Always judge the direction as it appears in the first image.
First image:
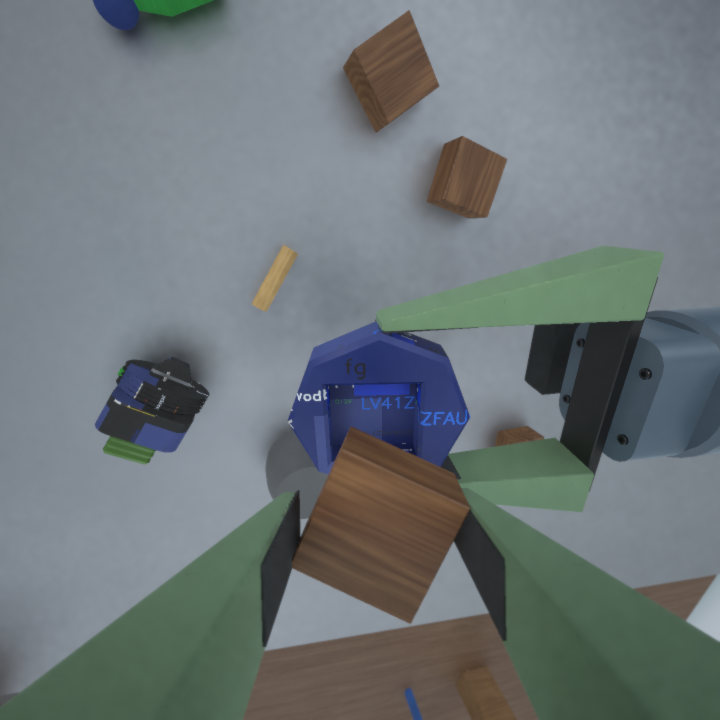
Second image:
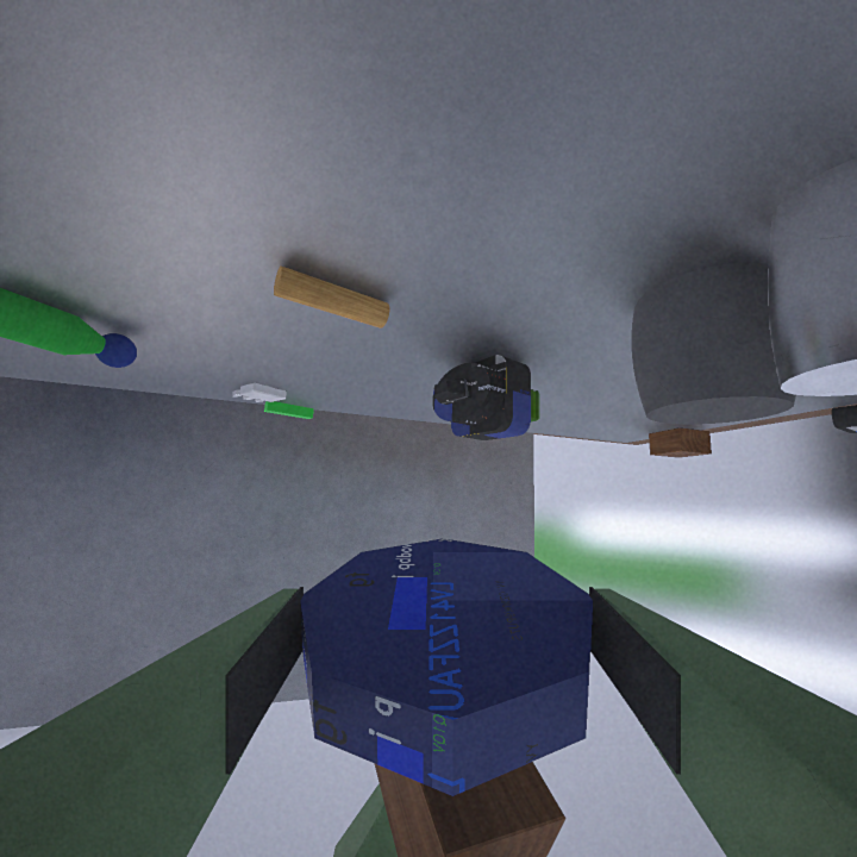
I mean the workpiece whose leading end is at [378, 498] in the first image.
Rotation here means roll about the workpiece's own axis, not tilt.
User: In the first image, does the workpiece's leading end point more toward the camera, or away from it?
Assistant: away
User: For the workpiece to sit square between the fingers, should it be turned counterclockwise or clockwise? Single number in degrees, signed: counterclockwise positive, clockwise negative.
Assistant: +25
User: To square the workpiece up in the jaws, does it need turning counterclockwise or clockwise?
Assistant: counterclockwise
